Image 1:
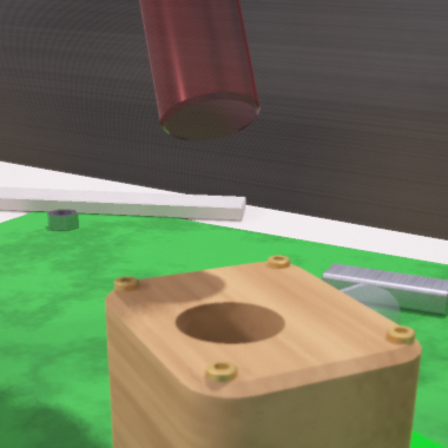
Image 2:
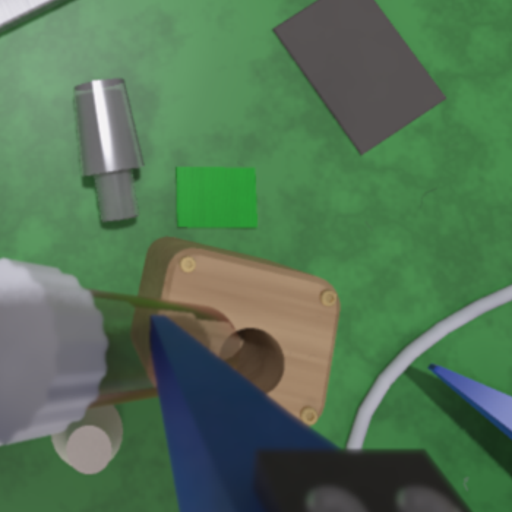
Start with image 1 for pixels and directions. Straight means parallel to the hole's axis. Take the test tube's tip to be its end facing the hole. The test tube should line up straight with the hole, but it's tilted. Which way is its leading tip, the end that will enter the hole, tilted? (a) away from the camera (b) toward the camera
b
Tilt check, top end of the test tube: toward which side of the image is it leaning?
Left
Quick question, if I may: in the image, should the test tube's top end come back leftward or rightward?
It should come back 10.2° rightward.
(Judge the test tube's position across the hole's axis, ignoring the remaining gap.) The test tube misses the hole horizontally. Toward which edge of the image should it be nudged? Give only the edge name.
right
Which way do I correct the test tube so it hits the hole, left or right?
right
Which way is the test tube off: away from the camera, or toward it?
away
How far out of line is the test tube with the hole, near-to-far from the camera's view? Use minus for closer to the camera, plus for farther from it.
+25.8 mm
